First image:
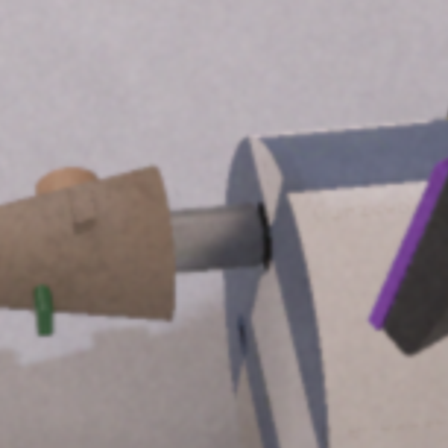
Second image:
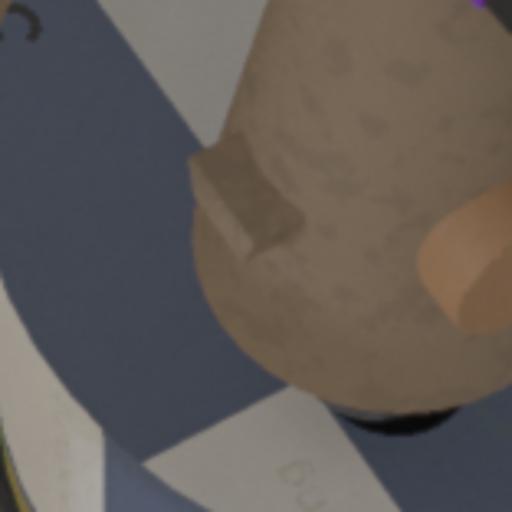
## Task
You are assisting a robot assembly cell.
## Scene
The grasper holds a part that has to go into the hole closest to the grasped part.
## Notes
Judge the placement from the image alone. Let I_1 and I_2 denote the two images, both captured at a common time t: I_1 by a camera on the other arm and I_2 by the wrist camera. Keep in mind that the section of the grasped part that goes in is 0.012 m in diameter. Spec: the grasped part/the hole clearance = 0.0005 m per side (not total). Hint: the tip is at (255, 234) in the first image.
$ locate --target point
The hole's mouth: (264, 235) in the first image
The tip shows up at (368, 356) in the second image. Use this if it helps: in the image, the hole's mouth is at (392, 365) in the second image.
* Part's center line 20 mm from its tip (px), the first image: (148, 244)
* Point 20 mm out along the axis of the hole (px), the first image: (157, 245)
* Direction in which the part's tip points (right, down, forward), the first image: [1.00, -0.09, 0.01]
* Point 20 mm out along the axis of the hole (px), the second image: (417, 231)
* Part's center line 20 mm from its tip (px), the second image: (391, 220)
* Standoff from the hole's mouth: 1.9 mm
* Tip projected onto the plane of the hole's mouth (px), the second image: (366, 368)
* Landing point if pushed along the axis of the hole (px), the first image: (266, 233)
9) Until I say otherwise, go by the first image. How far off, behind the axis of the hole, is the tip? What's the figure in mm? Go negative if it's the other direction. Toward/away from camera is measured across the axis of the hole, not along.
-2.1
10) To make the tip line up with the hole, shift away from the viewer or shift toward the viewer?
Away
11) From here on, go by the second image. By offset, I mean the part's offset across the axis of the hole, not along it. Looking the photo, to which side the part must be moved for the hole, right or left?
Right
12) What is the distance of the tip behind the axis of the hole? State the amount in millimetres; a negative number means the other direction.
-0.8
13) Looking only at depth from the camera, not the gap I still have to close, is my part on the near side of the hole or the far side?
It's on the near side.
